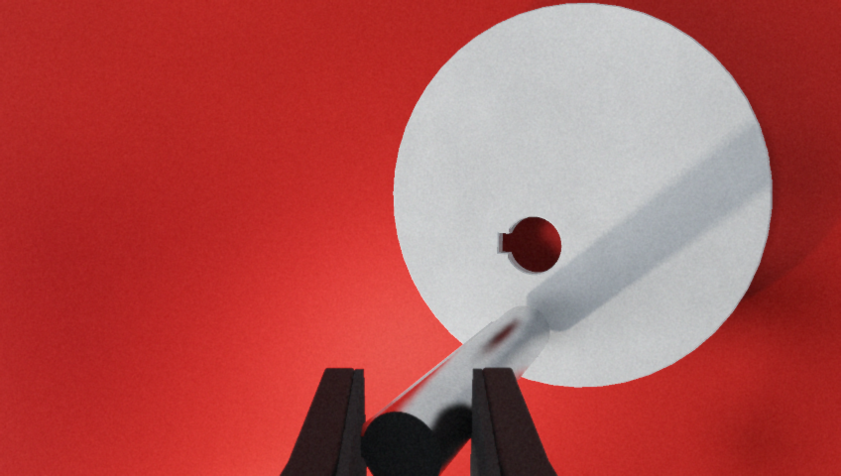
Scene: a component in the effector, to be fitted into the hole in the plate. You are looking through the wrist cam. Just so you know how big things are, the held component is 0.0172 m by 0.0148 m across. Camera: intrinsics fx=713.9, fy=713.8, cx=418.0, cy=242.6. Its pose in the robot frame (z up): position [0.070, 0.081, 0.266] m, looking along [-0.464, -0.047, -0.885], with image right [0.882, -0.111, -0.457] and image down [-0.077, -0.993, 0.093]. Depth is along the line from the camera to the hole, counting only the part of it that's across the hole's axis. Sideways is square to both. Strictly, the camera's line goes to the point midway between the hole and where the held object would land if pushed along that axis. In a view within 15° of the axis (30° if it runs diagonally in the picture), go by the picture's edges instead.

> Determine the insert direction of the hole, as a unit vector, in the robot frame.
[0.00, 0.00, -1.00]

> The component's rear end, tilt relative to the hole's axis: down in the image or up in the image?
Down

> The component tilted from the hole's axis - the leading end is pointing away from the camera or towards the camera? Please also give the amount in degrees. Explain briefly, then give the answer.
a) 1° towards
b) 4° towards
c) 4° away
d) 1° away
Leading end at (524, 330)
50 mm back along its center line: (472, 382)
If it were straight, that would be at (452, 375)
The difference has a component of 14.9 px towards the camera
At about 3.93 px/mm, that's 14.9 / 3.93 = 3.8 mm
Its rear end leans asin(3.8 / 50) = 4° that way, so its leading end points away from the camera
=> c

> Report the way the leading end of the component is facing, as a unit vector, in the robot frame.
[-0.09, 0.03, -1.00]

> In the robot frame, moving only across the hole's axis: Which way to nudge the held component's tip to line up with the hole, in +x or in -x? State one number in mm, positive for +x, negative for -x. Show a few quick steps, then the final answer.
Move down in the image ≈ -21.4 mm, along [0.35, -0.94, 0.00]
Move away from the camera ≈ -11.1 mm, along [-0.94, -0.35, 0.00]
x: -21.4 × 0.35 + -11.1 × -0.94 = 2.9 mm
=> 2.9

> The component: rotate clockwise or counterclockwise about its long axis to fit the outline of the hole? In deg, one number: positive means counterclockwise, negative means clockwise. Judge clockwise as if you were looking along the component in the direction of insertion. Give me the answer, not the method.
-1

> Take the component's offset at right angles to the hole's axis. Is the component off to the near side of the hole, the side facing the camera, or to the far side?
far
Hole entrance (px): (533, 245)
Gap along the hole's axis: 7.4 mm
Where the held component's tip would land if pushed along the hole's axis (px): (532, 325)
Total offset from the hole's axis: 24.0 mm
